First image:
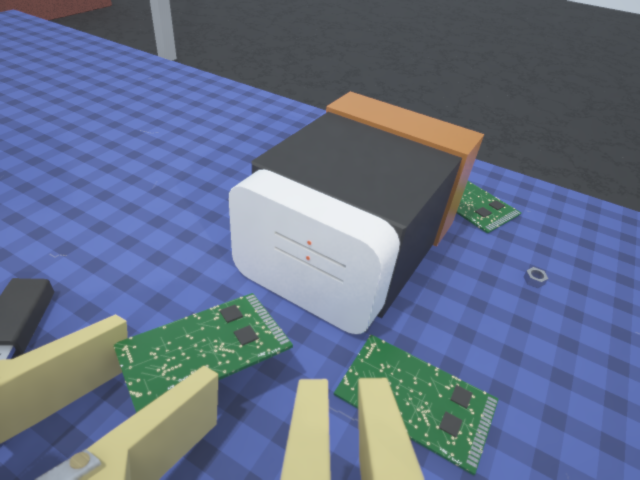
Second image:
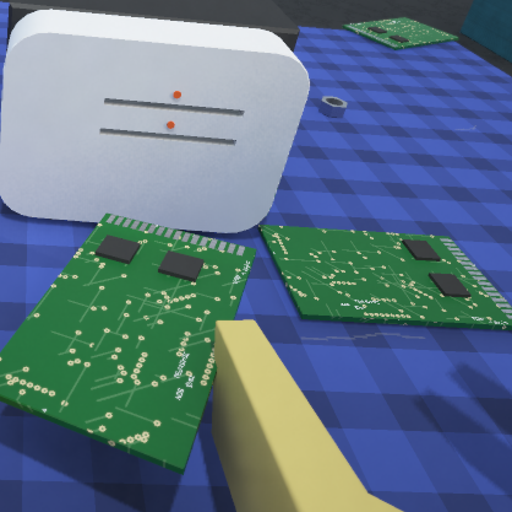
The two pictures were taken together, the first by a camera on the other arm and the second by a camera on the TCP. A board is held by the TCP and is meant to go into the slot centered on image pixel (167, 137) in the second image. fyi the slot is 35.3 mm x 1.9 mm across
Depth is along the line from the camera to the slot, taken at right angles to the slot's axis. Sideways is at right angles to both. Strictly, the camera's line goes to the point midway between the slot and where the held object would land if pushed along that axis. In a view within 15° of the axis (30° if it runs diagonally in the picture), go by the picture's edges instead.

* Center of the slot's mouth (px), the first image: (307, 264)
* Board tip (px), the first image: (271, 318)
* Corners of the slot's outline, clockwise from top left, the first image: (274, 245), (343, 280), (343, 283), (274, 249)
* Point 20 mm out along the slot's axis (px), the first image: (280, 292)
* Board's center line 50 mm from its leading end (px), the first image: (147, 368)
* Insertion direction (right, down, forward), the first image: [0.54, -0.53, 0.65]
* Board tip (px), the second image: (177, 232)
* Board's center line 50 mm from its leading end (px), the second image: (92, 389)
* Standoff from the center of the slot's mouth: 26 mm
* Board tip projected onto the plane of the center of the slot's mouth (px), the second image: (162, 171)
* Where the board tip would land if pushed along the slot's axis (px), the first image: (306, 281)
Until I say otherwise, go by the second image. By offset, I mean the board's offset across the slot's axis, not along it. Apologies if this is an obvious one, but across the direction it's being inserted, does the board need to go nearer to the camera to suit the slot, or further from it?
nearer
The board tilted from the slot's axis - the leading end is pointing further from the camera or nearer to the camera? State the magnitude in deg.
Further, 12.0°
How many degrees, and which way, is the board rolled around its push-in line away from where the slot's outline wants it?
7.4° counterclockwise.
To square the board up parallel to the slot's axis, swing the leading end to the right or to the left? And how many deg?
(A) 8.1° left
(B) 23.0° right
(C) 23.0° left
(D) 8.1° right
C
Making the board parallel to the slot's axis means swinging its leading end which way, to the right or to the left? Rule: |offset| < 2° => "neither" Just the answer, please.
Left
